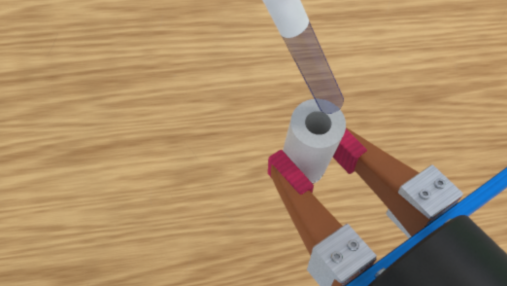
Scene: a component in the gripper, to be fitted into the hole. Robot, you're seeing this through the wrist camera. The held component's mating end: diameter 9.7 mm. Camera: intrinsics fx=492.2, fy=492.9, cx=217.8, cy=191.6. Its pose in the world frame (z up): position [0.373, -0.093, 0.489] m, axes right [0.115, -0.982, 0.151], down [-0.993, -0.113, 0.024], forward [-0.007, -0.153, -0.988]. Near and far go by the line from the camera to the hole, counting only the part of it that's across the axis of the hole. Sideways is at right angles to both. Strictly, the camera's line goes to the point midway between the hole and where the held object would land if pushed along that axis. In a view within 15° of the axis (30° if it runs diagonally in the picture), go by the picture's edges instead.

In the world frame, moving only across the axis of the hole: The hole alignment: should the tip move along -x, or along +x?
-x

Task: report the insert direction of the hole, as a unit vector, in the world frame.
[-0.34, -0.20, -0.92]

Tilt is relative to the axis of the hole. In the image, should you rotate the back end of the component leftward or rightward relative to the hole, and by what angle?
Rightward, 29°

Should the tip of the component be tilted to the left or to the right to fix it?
The tip should be tilted to the left.

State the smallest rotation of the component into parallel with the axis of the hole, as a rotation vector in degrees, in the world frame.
[27, -10, -8]

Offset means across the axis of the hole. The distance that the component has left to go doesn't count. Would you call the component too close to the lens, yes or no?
No

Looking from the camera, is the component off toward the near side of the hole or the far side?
Far side

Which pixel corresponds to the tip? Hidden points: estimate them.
(331, 104)

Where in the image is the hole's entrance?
(318, 122)

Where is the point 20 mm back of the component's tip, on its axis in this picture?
(315, 69)

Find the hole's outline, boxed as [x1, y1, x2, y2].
[305, 111, 331, 134]

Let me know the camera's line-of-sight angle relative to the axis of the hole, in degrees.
30

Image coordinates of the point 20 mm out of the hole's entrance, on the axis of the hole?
(328, 96)

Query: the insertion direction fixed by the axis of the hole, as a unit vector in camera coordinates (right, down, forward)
[0.01, 0.34, 0.94]

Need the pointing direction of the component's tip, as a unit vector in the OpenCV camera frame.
[0.47, 0.47, 0.75]

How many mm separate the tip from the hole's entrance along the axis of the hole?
8.5 mm

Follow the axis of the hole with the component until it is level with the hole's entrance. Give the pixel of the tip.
(327, 115)
